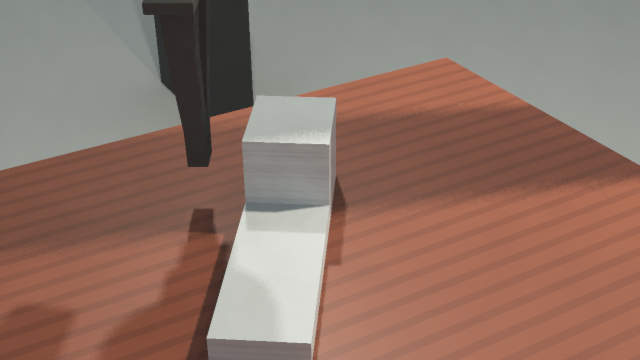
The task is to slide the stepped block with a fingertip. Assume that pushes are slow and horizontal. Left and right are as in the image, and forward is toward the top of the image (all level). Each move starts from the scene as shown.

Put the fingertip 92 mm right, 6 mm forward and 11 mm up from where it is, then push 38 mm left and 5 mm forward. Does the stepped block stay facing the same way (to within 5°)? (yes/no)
no

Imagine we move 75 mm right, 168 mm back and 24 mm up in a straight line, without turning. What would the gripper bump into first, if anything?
Nothing

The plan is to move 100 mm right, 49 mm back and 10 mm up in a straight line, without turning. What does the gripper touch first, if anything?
The stepped block

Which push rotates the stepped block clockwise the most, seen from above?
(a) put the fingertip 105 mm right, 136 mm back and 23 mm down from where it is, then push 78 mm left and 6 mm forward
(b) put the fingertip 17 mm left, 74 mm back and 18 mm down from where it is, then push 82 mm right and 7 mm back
(a)

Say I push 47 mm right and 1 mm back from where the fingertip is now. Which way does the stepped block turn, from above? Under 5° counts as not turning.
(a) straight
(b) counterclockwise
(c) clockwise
c

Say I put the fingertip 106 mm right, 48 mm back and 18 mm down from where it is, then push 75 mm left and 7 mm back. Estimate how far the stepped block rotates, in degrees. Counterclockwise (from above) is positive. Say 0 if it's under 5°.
-35

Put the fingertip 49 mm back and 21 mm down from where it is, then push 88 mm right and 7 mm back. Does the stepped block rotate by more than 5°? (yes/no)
yes

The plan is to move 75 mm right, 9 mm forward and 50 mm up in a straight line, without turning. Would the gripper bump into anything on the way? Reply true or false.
true

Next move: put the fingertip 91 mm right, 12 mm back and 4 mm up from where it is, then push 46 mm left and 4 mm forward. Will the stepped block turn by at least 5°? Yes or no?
Yes

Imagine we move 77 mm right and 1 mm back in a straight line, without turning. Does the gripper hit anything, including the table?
Yes
